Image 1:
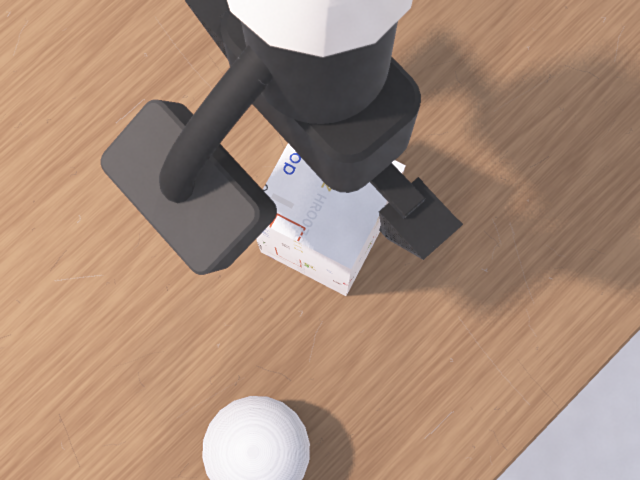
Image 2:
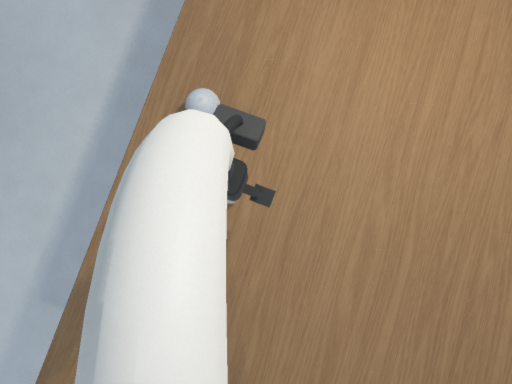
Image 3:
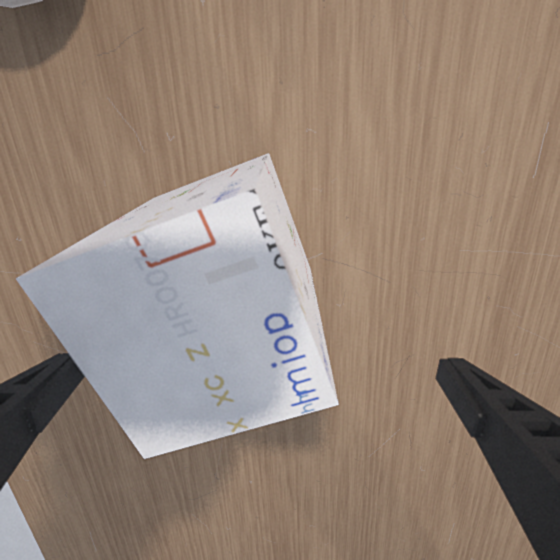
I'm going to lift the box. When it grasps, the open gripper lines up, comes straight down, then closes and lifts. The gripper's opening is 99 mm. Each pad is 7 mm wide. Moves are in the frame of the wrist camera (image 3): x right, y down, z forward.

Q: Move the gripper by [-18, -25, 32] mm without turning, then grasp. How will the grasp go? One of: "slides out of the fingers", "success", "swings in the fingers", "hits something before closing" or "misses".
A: success
